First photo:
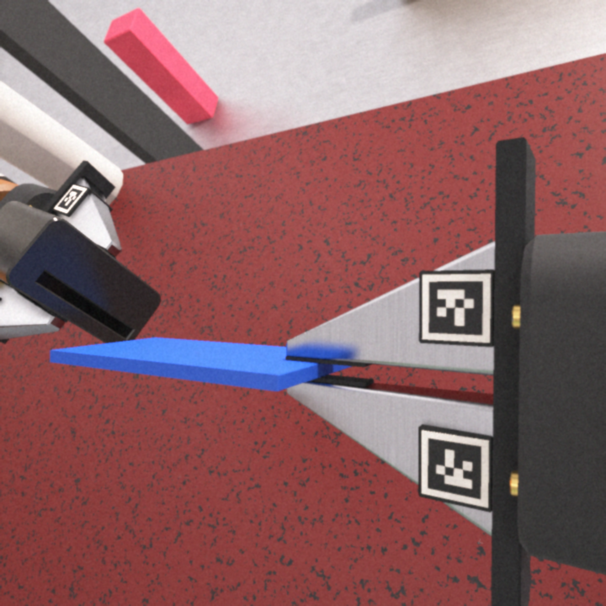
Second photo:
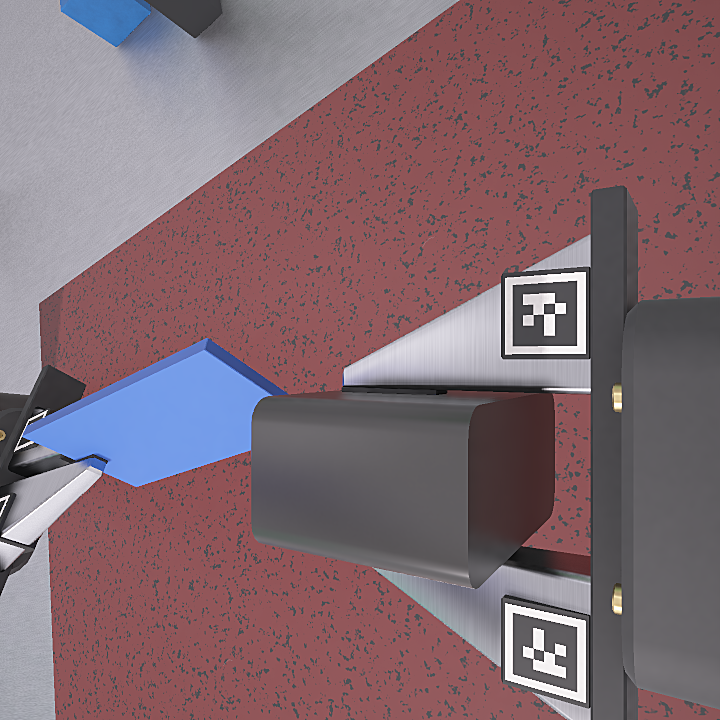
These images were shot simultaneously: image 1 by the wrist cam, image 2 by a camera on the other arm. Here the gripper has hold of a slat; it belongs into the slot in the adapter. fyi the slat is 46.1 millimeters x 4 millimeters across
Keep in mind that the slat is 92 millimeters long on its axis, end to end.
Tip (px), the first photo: (108, 348)
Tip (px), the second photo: (268, 386)
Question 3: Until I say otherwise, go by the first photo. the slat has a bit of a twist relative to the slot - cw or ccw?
ccw
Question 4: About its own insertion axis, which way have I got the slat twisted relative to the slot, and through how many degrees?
Counterclockwise, through 32 degrees.
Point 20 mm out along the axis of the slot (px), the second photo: (277, 419)
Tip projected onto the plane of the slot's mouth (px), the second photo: (343, 388)
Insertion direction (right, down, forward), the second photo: [0.86, 0.00, -0.52]
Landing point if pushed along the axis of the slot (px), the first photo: (79, 328)
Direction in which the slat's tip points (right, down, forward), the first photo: [-0.86, -0.02, 0.51]
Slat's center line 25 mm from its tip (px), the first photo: (154, 352)
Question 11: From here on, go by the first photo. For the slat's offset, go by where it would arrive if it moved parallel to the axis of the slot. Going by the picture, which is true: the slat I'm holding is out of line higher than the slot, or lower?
lower
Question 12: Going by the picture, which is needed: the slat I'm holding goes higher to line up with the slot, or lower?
higher
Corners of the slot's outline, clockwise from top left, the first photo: (45, 271), (133, 329), (126, 339), (36, 282)
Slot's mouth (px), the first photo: (89, 308)
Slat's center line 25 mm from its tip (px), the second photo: (209, 409)
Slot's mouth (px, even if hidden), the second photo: (339, 423)
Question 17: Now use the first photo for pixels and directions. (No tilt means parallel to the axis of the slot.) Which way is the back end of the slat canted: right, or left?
It's canted right.
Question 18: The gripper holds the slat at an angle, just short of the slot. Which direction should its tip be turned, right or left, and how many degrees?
Right, 14 degrees
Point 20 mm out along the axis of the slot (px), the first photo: (112, 322)
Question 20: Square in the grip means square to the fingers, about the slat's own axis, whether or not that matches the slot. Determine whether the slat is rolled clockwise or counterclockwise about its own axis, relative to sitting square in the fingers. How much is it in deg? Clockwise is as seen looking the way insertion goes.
0°
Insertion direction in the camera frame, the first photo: [-0.72, -0.27, 0.64]
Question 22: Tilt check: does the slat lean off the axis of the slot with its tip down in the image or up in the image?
Down
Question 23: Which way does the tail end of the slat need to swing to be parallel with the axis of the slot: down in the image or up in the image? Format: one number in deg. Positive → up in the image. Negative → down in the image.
-11
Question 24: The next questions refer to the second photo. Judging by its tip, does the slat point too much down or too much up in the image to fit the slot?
up
